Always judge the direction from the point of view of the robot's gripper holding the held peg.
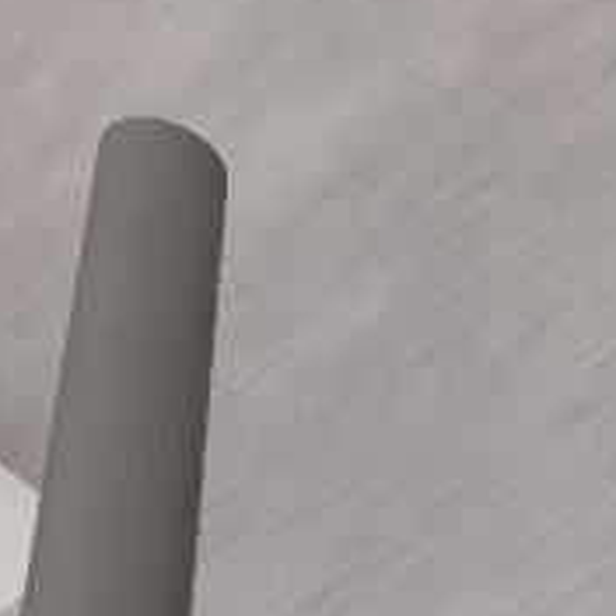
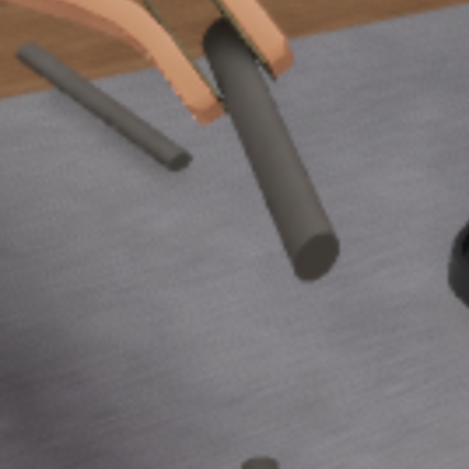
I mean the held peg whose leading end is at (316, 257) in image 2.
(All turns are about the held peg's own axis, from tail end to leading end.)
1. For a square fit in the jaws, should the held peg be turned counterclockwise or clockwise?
Counterclockwise
